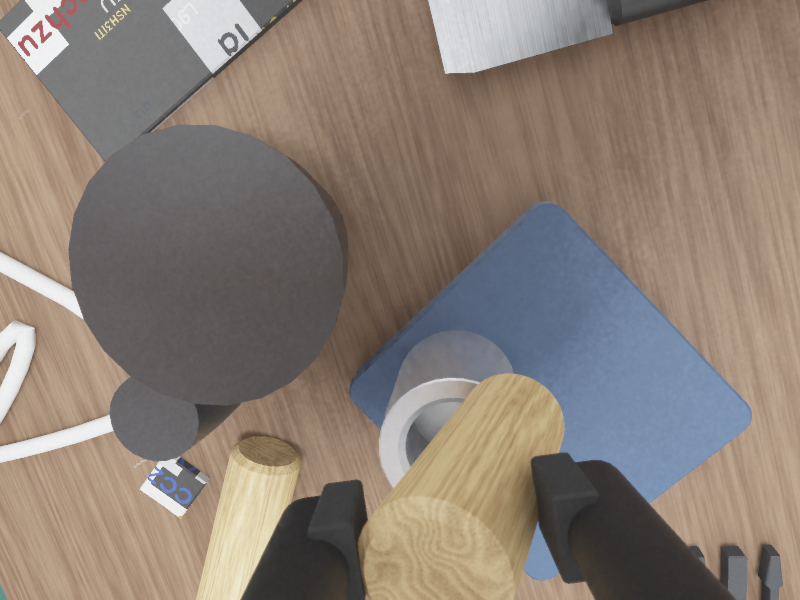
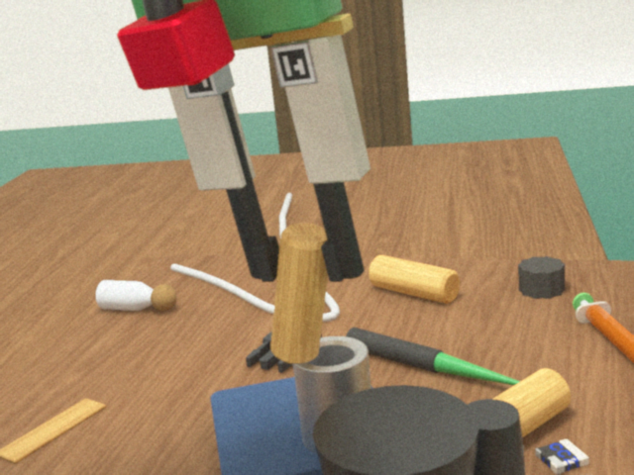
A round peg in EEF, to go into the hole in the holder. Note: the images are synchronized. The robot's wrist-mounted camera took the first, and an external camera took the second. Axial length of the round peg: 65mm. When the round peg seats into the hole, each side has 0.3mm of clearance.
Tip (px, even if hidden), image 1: (514, 419)
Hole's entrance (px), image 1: (453, 451)
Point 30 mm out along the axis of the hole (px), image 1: (451, 518)
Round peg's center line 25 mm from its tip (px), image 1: (490, 463)
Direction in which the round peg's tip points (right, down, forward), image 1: [0.35, -0.17, 0.92]
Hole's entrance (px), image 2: (329, 353)
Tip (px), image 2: (294, 351)
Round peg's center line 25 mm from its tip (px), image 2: (299, 308)
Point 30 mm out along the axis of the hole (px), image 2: (323, 295)
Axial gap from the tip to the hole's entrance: 2.5 mm
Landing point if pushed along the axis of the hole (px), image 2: (295, 356)
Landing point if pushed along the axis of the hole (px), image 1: (513, 415)

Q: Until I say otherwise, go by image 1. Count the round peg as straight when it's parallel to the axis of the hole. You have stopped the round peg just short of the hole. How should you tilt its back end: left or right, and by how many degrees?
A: Right, 15°

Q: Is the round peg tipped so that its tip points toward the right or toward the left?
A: Its tip points toward the right.

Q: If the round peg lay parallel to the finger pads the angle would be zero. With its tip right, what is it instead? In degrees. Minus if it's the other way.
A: 20

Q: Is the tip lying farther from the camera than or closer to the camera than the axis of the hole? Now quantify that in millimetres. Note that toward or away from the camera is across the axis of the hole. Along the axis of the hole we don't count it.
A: 8.3 mm closer

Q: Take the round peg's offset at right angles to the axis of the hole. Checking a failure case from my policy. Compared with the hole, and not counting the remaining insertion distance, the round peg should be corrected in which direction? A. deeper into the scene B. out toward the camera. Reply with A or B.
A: A

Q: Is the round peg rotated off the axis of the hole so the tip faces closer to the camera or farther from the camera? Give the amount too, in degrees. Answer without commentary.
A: 2° farther

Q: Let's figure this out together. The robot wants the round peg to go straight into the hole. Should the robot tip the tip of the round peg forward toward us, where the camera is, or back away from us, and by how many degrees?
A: Forward toward us, 2 degrees.

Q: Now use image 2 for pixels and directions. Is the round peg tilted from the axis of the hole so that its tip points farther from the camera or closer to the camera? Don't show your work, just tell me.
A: Farther

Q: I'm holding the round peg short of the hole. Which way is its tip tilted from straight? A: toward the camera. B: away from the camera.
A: B
